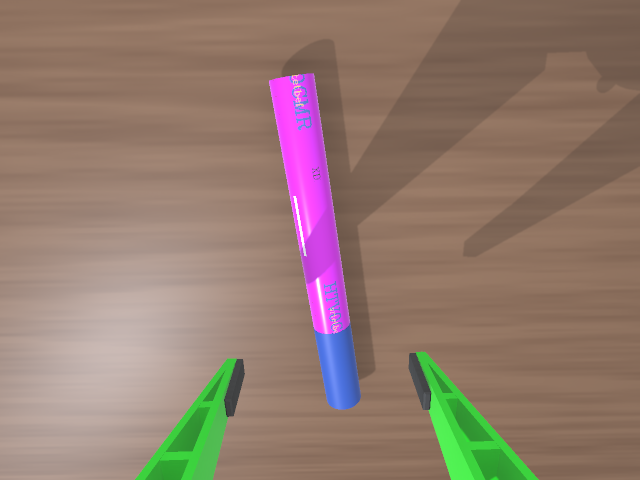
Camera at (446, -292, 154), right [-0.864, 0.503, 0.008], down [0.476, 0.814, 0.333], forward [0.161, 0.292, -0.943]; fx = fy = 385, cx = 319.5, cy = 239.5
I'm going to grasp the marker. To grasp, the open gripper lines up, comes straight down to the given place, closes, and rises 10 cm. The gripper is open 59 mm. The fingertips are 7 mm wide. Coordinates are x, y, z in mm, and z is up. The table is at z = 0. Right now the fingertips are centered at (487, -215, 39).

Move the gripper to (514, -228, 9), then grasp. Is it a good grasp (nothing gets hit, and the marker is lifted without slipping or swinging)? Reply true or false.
false

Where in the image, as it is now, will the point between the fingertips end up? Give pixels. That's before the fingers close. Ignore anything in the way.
(256, 323)

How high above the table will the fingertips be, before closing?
9 mm
